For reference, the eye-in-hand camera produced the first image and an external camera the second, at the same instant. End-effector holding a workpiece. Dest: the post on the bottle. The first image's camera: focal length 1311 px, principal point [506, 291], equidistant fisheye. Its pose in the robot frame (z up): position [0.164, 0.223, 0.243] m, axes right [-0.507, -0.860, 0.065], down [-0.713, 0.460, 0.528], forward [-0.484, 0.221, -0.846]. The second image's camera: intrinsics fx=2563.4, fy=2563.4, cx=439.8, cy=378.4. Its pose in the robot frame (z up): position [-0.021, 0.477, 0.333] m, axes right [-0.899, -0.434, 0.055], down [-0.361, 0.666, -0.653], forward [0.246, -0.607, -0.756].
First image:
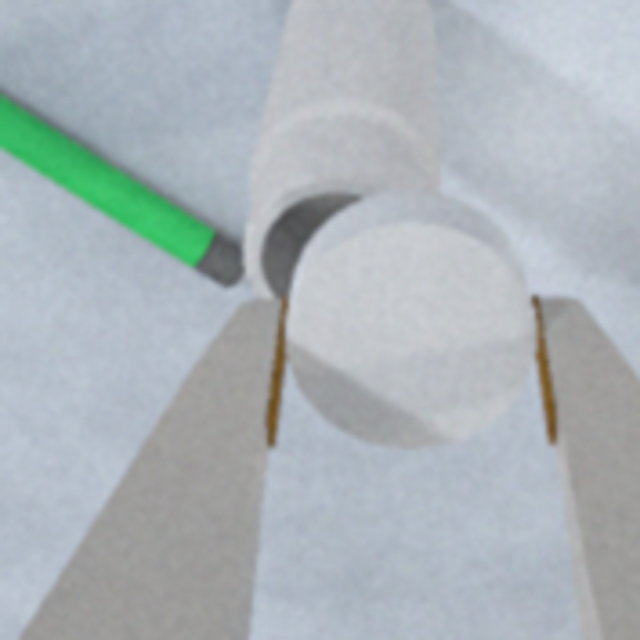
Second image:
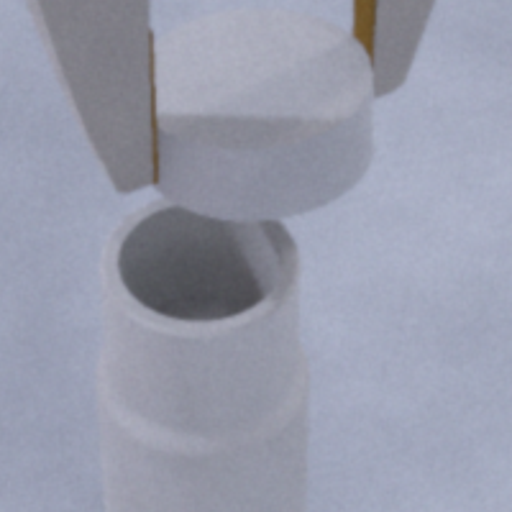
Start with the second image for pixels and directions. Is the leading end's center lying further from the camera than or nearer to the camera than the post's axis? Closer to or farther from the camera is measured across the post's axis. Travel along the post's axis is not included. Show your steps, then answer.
The second image: leading end at [258, 149], post at [200, 260]
The first image: leading end at [410, 301], post at [338, 261]
Let g be the gap along the axis, d the offset away from the second image's camera, and s the offset to the right in the second image
s ≈ 7.5 mm
In the second image it looks 14.0 mm out along the axis: 0.69 g + 0.73 d - 0.01 s = 14.0
In the first image it looks 4.2 mm out along the axis: 0.51 g - 0.8 d + 0.33 s = 4.2
Solving: g = 13.5 mm, d = 6.5 mm
Answer: Further

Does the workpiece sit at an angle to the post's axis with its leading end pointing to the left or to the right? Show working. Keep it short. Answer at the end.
Leading end at [258, 149]
10 mm back along its center line: [253, 84]
If it were straight, that would be at [258, 90]
The difference has a component of 5.0 px to the left
At about 8.09 px/mm, that's 5.0 / 8.09 = 0.6 mm
Its tail end leans asin(0.6 / 10) = 3° that way, so its leading end points to the right
Answer: Right

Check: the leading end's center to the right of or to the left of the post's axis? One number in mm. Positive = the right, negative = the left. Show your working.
Leading end at [258, 149], post at [200, 260]
Gap along the axis ≈ 13.6 mm
Pushed straight on, it lands at [257, 223]
Its miss has a component of 57.8 px to the right
Scale that way ≈ 7.73 px/mm
Offset = 57.8 / 7.73 = 7.5 mm
Answer: 7.5

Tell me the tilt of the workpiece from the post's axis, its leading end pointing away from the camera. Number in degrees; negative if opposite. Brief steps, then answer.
Leading end at [258, 149]
10 mm back along its center line: [253, 84]
If it were straight, that would be at [258, 90]
The difference has a component of 6.6 px further from the camera
At about 5.52 px/mm, that's 6.6 / 5.52 = 1.2 mm
Its tail end leans asin(1.2 / 10) = 7° that way, so its leading end points nearer to the camera
Answer: -7

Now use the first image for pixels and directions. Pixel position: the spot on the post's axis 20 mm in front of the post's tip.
[331, 344]

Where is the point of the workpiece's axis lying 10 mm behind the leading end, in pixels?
[411, 336]

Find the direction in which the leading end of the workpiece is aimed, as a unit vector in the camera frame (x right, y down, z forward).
[-0.07, -0.41, 0.91]

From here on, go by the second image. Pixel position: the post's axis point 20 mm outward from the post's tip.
[197, 148]

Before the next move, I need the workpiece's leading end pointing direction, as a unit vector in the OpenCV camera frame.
[0.01, 0.74, 0.68]

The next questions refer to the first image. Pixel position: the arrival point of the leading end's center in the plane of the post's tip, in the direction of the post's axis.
[410, 247]

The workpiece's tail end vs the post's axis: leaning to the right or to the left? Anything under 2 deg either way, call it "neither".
neither

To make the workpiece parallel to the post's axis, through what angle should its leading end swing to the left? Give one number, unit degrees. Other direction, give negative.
0
